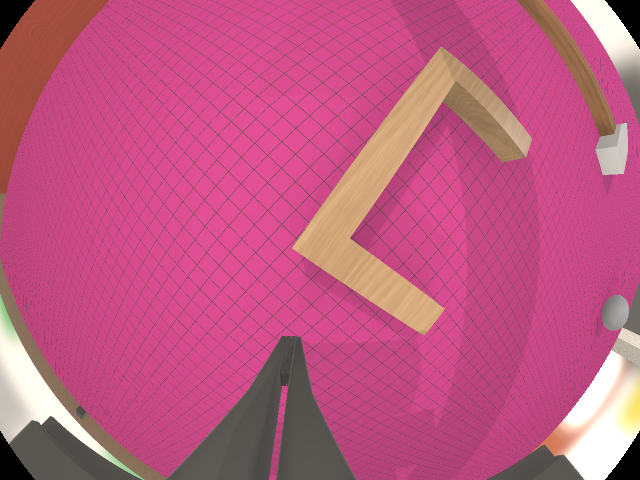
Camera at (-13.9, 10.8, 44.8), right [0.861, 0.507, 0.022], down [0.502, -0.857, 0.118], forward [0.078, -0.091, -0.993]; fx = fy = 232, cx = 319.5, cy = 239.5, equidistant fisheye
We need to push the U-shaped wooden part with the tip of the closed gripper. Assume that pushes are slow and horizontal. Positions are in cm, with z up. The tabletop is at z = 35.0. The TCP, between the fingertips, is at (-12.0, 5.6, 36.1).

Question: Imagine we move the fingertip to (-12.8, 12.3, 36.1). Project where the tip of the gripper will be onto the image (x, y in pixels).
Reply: (359, 194)

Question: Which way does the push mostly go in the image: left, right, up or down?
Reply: up

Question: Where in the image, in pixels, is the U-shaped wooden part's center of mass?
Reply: (420, 163)

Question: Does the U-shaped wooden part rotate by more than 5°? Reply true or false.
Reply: true
